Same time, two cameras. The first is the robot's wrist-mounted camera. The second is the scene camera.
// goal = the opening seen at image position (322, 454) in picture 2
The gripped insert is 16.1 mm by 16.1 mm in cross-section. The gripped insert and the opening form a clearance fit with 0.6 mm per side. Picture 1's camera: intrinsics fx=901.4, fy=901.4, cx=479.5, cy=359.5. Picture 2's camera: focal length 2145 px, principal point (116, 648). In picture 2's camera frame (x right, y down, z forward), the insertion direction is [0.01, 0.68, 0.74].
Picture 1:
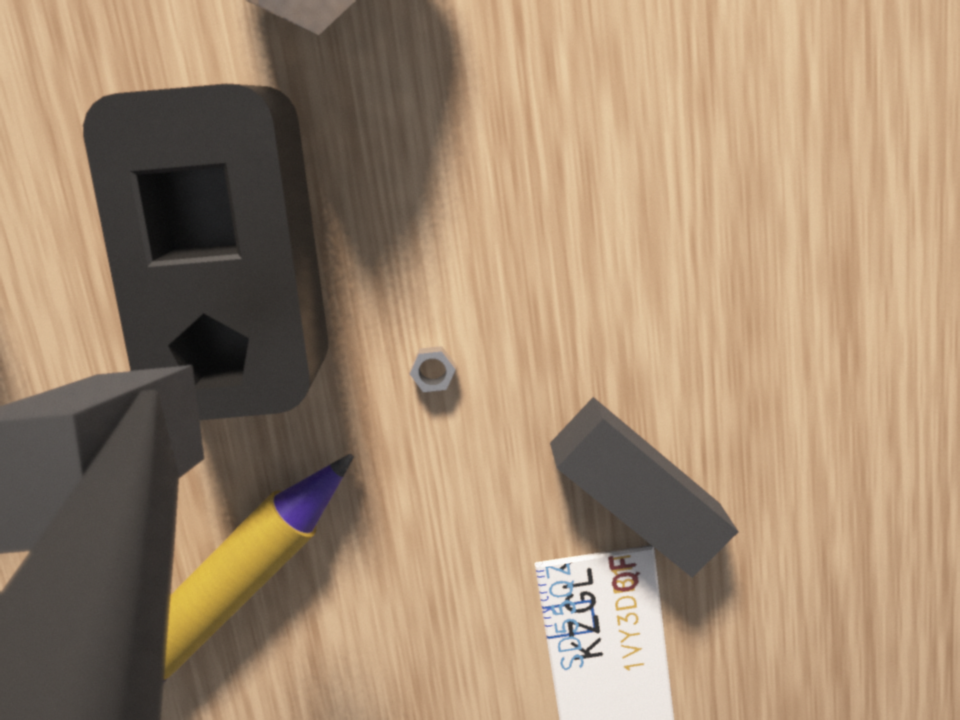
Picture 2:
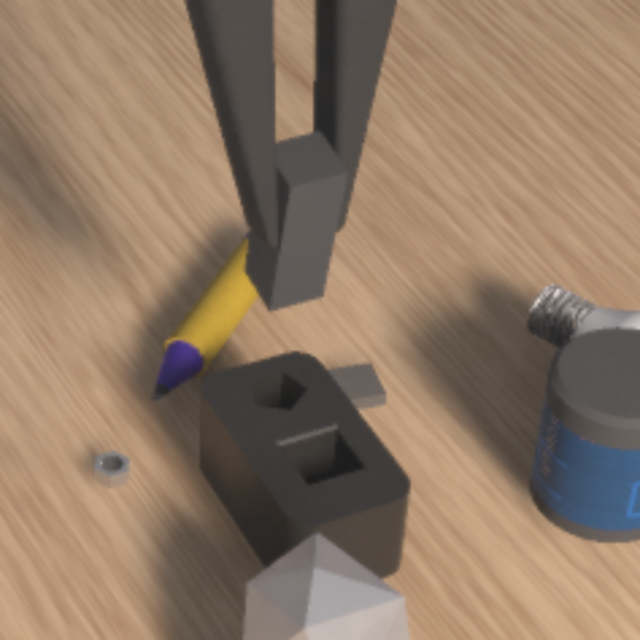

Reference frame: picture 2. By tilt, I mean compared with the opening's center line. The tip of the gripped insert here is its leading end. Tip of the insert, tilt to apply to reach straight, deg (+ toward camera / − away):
7.7°

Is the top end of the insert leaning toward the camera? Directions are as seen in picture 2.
Yes
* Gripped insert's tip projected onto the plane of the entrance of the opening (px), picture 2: (277, 390)
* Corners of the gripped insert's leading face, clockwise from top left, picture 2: (243, 270), (297, 256), (323, 297), (269, 312)
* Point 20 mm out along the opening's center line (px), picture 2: (327, 398)
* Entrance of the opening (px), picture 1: (186, 215)
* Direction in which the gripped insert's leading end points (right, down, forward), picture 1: [0.00, -0.12, 0.99]
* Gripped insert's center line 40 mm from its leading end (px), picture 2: (303, 172)

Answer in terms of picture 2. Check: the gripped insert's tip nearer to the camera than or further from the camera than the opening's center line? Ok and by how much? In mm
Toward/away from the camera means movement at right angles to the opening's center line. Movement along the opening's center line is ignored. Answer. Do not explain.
Further, 25.8 mm

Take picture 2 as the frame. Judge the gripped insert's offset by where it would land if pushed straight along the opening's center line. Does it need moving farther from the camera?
No.
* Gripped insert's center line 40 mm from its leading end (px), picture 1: (35, 476)

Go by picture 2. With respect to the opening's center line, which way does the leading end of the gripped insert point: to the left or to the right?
Left

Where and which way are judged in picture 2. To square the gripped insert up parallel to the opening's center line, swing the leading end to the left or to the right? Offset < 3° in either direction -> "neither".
Right

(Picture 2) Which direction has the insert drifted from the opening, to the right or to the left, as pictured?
It has drifted to the left.

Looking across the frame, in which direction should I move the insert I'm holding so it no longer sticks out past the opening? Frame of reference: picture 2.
To the right.
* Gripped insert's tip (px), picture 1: (151, 416)
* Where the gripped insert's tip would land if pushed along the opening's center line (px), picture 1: (209, 356)
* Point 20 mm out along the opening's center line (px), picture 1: (154, 229)
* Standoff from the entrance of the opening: 37.3 mm
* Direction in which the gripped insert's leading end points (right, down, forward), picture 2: [-0.06, 0.57, 0.82]

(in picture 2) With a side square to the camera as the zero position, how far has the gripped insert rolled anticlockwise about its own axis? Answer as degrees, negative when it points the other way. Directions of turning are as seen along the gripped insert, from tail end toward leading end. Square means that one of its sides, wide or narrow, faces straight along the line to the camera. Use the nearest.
32.9
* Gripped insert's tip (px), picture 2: (283, 283)
